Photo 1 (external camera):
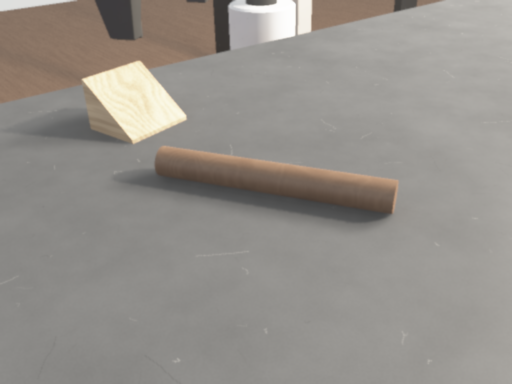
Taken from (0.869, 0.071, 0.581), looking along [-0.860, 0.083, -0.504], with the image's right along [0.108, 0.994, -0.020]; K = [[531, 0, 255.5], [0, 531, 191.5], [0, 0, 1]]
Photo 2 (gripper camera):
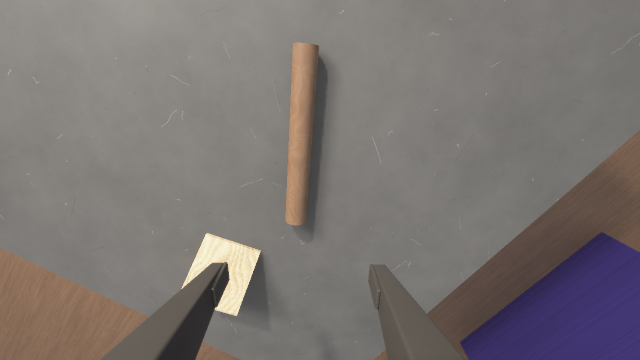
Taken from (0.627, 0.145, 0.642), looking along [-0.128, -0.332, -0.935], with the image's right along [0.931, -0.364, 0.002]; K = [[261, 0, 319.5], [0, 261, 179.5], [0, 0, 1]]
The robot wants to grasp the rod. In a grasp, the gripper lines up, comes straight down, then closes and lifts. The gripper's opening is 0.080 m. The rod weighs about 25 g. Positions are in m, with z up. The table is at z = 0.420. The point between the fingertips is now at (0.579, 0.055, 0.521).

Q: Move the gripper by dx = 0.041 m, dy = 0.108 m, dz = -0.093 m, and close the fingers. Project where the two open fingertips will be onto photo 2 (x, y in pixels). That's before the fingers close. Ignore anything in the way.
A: (248, 60) and (355, 62)

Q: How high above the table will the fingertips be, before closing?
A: 0.008 m

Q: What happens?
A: It's held firmly, and lifts cleanly.

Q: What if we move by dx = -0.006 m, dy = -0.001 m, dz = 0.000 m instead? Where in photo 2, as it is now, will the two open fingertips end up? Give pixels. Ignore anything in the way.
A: (220, 274) and (359, 275)

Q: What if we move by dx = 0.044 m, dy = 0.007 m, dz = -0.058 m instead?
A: (301, 193) and (408, 195)
